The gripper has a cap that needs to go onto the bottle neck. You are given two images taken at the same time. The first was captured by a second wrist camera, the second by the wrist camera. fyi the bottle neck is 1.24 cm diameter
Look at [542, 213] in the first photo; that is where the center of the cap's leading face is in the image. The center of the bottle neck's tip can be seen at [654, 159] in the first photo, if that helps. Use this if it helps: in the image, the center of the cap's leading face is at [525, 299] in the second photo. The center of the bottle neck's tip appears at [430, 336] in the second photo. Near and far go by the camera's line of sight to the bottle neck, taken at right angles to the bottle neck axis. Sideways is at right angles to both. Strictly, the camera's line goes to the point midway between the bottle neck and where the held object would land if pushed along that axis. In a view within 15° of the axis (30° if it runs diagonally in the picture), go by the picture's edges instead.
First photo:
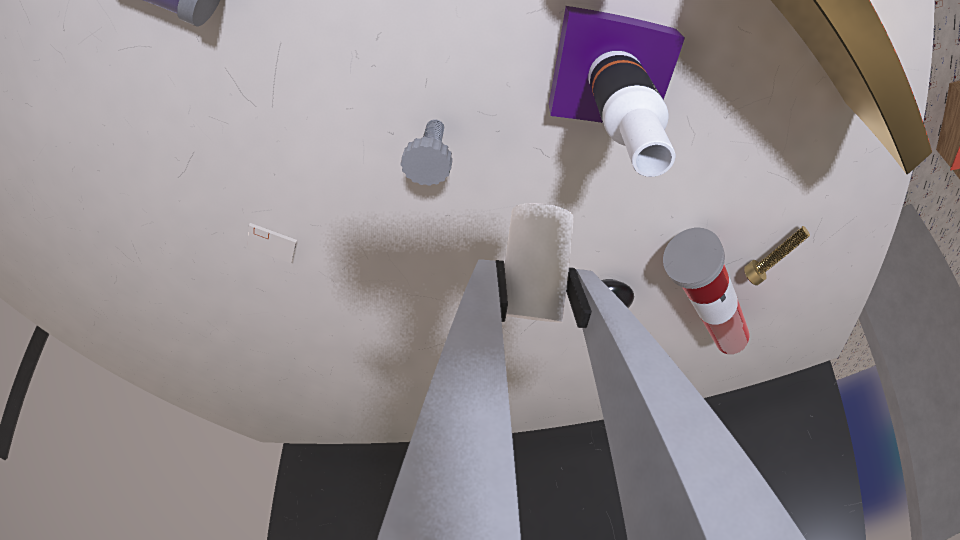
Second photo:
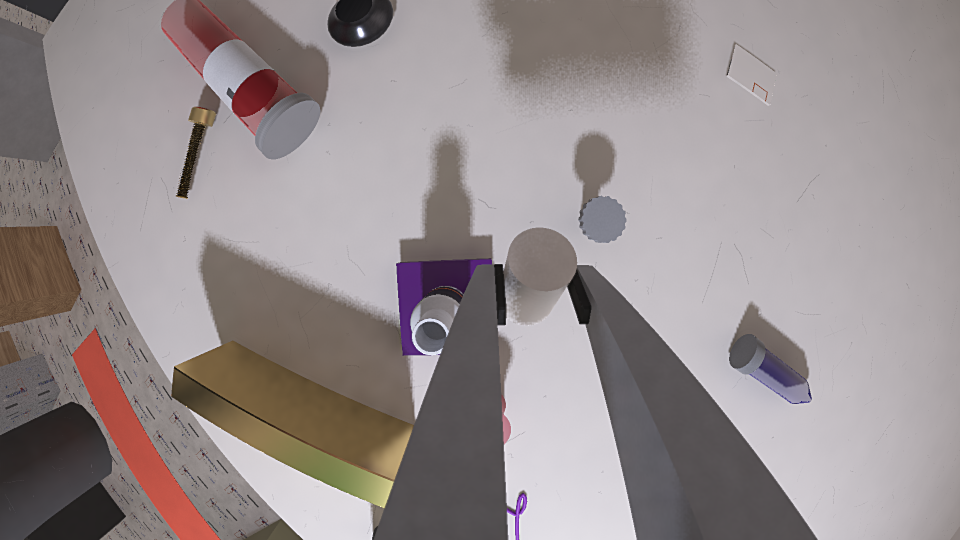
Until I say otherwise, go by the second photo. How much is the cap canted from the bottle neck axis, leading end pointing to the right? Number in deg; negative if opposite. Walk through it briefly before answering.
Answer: Leading end at [525, 299]
20 mm back along its center line: [537, 270]
If it were straight, that would be at [534, 312]
The difference has a component of 4.5 px to the right
At about 4.19 px/mm, that's 4.5 / 4.19 = 1.1 mm
Its tail end leans asin(1.1 / 20) = 3° that way, so its leading end points to the left
So: -3
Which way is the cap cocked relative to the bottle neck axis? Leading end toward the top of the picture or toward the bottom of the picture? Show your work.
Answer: Leading end at [525, 299]
20 mm back along its center line: [537, 270]
If it were straight, that would be at [534, 312]
The difference has a component of 40.4 px toward the top of the picture
At about 4.2 px/mm, that's 40.4 / 4.2 = 9.6 mm
Its tail end leans asin(9.6 / 20) = 29° that way, so its leading end points toward the bottom of the picture
So: Down
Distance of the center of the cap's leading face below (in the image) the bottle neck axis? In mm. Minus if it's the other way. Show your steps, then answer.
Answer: Leading end at [525, 299], bottle neck at [430, 336]
Gap along the axis ≈ 11.9 mm
Pushed straight on, it lands at [521, 293]
Its miss has a component of 43.7 px toward the top of the picture
Scale that way ≈ 3.12 px/mm
Offset = 43.7 / 3.12 = 14.0 mm
So: -14.0
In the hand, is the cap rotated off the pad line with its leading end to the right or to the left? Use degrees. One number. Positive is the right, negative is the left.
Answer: -3
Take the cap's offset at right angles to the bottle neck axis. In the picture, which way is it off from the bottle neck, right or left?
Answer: right
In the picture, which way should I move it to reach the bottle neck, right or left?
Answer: left
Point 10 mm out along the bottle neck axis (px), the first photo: [663, 184]
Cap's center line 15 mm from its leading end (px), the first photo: [536, 271]
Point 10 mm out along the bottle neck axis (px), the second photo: [426, 345]
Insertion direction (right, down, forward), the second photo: [0.00, -0.09, 1.00]
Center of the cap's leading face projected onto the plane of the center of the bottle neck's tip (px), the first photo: [540, 182]
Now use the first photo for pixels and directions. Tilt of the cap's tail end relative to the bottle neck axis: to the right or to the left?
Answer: Left
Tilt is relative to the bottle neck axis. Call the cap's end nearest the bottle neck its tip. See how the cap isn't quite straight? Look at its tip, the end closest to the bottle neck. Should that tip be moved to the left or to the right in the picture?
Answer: Left
